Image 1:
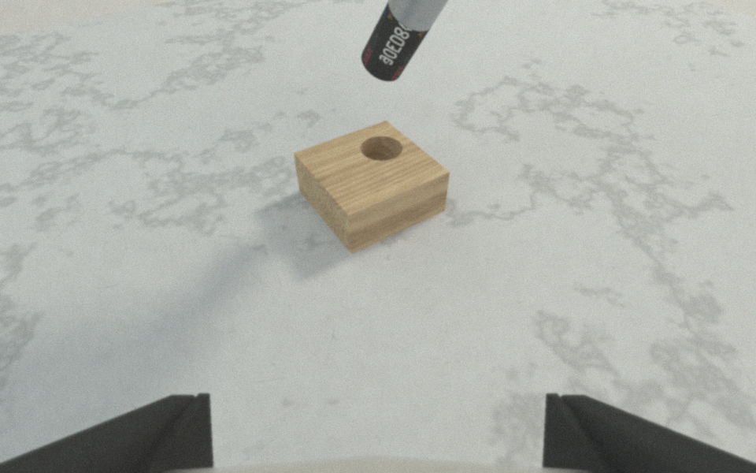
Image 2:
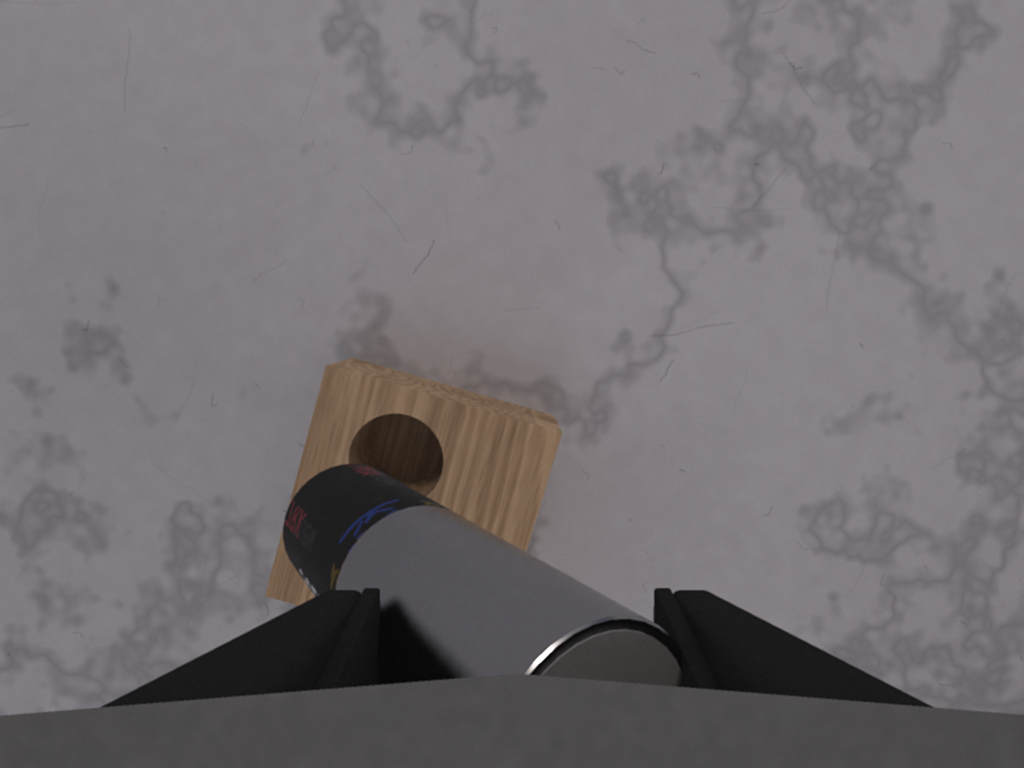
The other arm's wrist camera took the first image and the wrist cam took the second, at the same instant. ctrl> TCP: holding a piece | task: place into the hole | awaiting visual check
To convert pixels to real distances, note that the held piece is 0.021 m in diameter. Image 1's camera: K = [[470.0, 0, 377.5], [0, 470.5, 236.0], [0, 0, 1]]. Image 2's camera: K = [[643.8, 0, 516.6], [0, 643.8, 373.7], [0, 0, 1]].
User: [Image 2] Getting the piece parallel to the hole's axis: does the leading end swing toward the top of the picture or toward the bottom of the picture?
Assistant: up
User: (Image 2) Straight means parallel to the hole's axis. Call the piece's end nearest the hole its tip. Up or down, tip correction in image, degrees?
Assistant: Up 1.6°
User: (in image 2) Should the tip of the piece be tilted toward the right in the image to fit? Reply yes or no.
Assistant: yes
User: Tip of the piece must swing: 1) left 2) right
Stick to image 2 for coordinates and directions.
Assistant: 2
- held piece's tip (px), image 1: (381, 64)
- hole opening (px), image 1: (381, 148)
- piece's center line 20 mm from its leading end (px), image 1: (399, 32)
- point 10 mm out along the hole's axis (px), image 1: (381, 132)
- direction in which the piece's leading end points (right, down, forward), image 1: [-0.39, 0.39, 0.83]
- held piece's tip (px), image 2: (346, 524)
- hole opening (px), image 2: (395, 460)
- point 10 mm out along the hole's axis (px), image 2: (388, 470)
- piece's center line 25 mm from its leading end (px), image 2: (397, 570)
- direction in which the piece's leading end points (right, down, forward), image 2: [-0.51, -0.05, 0.86]
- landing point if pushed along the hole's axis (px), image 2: (395, 460)
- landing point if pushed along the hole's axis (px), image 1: (381, 148)
